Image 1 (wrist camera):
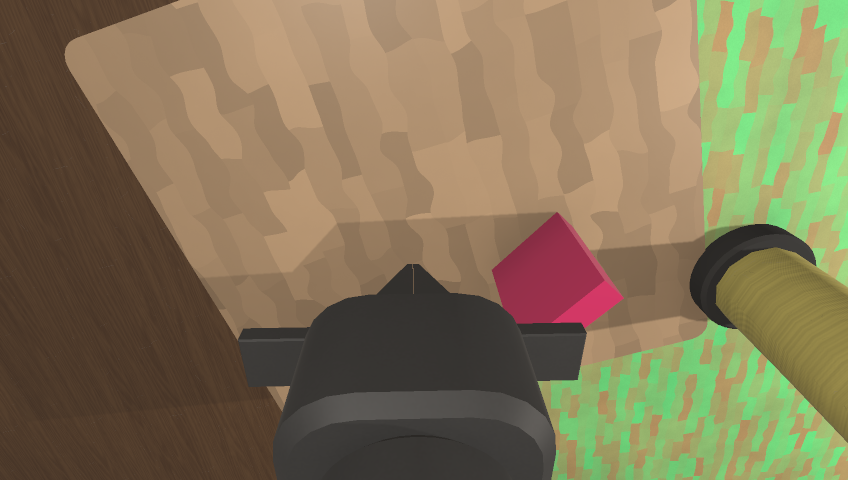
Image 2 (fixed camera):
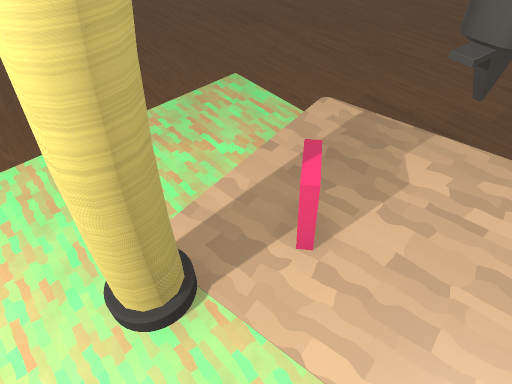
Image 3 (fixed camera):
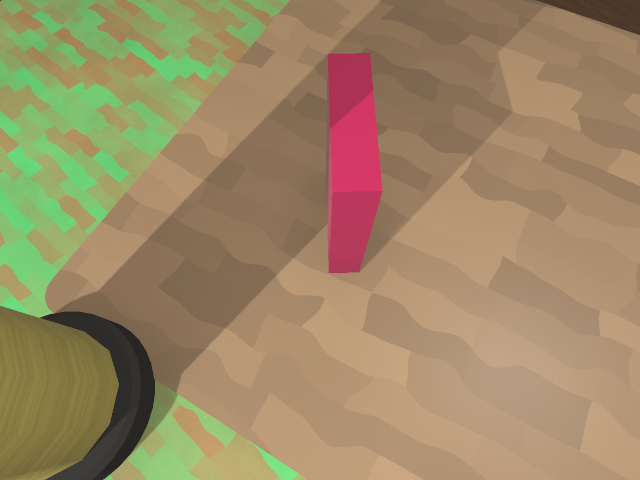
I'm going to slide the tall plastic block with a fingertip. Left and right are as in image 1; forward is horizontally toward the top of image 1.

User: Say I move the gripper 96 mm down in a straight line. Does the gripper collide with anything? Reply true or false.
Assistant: false
